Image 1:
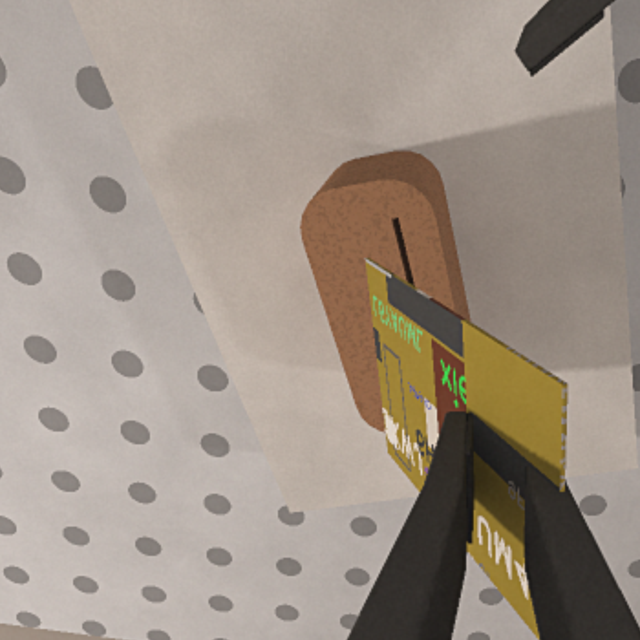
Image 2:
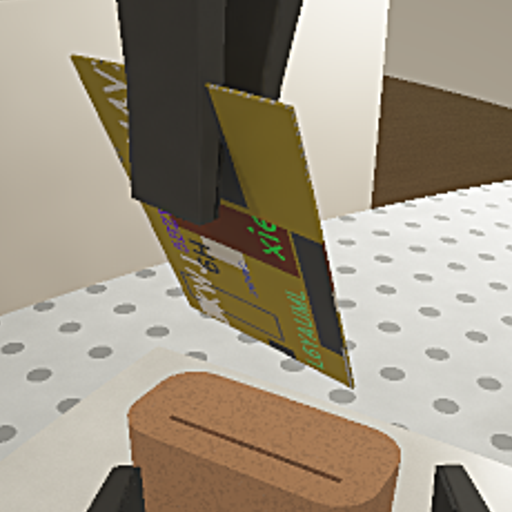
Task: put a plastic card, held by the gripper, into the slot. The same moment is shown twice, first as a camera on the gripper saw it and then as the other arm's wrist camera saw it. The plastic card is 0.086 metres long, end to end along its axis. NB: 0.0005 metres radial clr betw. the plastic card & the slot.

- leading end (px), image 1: (378,361)
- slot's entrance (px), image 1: (417,311)
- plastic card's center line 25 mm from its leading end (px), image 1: (415,397)
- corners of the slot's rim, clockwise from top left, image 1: (391,220), (398,219), (439,390), (433,390)
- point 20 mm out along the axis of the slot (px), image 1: (410,342)
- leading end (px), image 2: (267,344)
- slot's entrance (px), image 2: (251,447)
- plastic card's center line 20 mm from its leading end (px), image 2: (251,297)
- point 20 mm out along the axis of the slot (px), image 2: (252,385)
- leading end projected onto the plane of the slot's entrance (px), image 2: (264,433)
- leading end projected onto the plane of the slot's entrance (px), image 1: (392,315)

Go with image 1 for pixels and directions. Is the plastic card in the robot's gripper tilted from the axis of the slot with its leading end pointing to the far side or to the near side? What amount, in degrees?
14.7° to the far side

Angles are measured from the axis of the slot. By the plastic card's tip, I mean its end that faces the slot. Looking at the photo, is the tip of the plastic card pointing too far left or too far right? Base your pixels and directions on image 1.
It's pointing too far left.

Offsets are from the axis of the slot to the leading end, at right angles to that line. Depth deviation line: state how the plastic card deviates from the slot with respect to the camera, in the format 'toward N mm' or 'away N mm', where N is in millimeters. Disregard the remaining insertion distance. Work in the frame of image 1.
away 3.5 mm

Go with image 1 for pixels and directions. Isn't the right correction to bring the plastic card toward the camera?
Yes

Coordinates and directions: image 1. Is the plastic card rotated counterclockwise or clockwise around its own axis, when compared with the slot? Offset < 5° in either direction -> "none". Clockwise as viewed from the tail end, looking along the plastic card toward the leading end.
clockwise

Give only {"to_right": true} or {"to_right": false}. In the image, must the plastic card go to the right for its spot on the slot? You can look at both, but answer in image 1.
{"to_right": true}

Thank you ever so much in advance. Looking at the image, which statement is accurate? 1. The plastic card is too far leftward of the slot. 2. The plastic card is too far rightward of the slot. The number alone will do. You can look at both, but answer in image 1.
1
